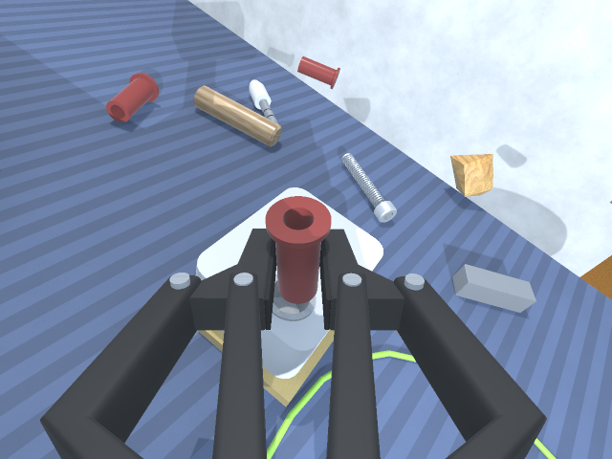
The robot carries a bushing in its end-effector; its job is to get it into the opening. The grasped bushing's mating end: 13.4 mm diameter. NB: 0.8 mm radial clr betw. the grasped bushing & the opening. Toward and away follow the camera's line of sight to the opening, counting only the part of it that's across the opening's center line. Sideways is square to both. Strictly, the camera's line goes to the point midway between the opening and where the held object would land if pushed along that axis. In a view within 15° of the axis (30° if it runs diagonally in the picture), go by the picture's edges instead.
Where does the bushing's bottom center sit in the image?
[297, 286]
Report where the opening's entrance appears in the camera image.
[290, 295]
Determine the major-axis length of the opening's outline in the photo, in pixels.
41 px
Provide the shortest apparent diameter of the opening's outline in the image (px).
34 px
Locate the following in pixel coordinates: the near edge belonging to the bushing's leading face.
[290, 302]
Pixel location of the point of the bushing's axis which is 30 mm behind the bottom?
[298, 226]
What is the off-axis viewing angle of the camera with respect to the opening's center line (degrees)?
34°
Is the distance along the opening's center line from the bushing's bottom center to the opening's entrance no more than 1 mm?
no
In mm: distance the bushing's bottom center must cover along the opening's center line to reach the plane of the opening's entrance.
10.9 mm
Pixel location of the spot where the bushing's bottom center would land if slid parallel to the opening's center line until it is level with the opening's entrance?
[290, 302]
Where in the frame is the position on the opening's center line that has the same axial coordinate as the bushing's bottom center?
[298, 278]
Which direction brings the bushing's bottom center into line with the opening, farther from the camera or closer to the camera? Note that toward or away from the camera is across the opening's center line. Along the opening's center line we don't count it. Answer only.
farther
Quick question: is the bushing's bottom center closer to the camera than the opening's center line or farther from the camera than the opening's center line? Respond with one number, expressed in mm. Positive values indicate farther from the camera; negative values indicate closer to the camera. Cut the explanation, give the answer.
-3.0
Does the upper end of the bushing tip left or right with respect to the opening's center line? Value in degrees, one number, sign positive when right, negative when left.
-14
